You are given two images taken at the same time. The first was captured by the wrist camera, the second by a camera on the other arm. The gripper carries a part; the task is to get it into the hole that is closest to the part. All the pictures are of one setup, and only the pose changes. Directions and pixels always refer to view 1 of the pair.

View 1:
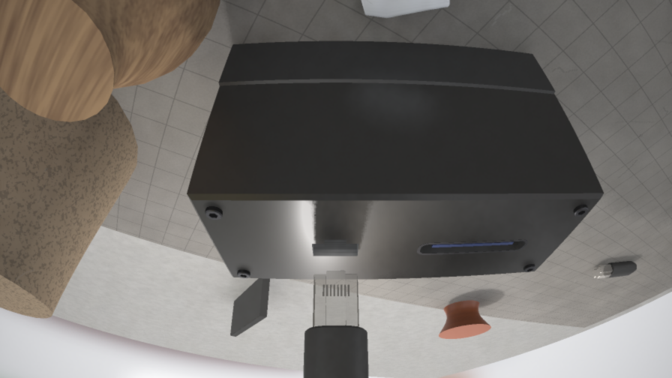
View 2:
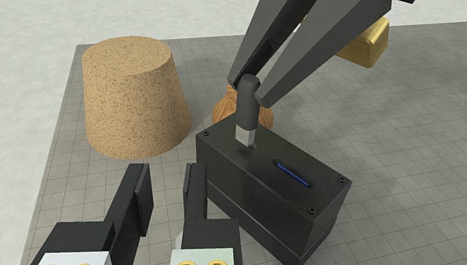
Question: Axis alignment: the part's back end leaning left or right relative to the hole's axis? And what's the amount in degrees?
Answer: 0°

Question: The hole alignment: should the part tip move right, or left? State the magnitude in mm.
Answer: 0 mm

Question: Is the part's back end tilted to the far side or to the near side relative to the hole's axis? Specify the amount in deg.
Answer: 0°
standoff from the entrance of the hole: 6 mm

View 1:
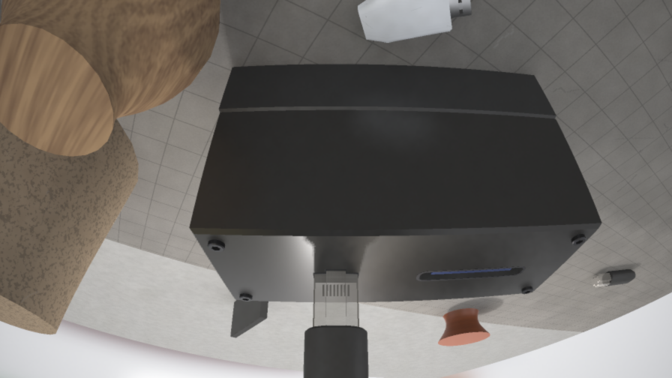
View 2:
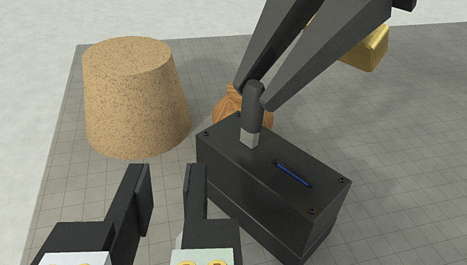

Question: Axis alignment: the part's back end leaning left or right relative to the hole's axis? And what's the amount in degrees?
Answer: 0°

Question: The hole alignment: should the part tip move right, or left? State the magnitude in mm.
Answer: 0 mm

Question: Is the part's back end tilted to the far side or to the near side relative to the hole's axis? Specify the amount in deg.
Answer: 0°
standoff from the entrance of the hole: 0 mm

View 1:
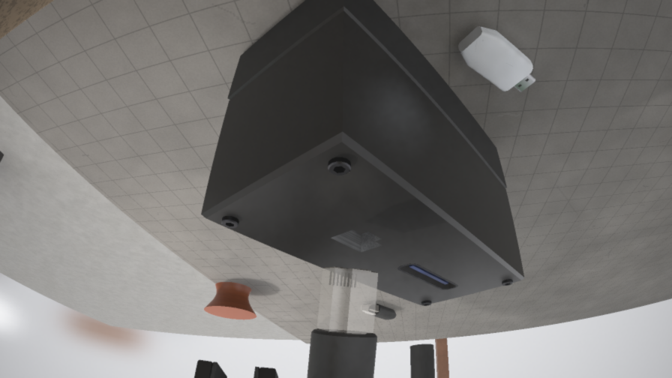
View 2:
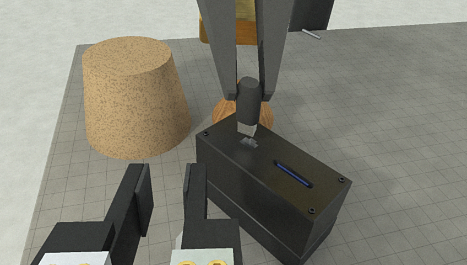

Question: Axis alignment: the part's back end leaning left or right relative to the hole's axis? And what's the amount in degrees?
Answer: 5° left

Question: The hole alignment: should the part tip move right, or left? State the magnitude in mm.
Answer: 2 mm right

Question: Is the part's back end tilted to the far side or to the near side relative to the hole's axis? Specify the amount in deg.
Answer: 15° to the far side
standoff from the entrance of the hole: 9 mm

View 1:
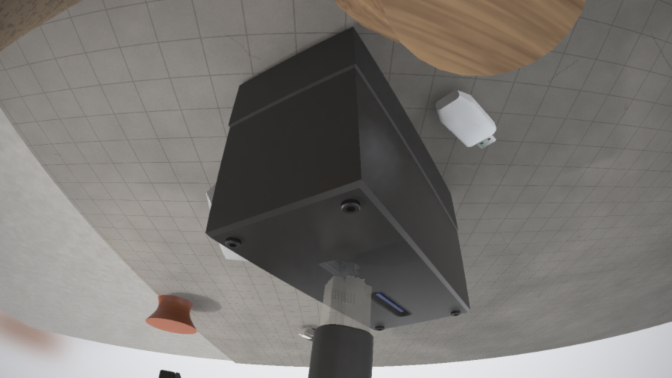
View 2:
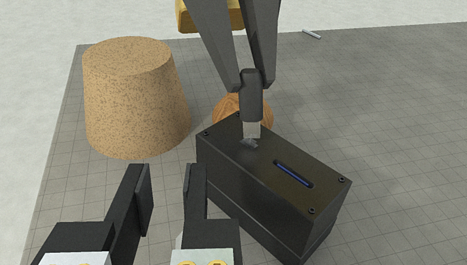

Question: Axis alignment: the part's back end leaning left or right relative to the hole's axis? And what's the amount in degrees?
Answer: 5° left

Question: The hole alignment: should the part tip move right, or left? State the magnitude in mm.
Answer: 3 mm left

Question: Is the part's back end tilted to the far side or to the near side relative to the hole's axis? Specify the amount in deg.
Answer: 7° to the near side
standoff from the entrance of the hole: 6 mm

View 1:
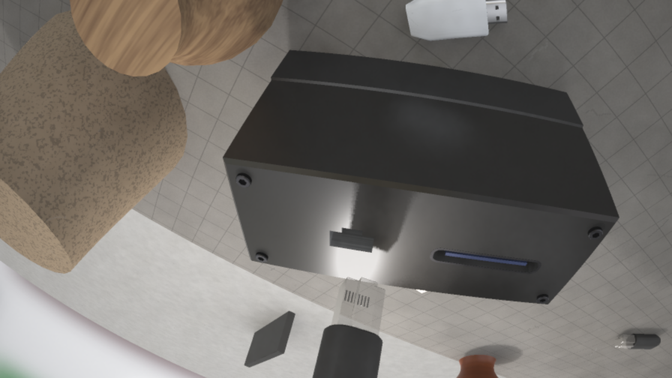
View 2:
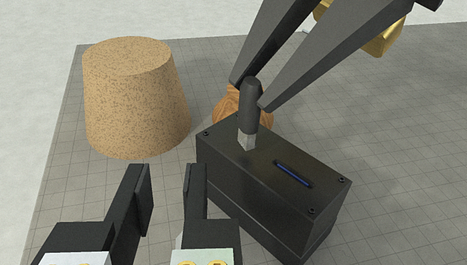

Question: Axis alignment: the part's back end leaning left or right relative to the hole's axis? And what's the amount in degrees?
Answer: 0°

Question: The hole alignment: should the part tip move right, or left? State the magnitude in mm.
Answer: 6 mm left

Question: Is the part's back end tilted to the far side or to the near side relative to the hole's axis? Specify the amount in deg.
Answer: 0°
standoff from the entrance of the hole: 8 mm
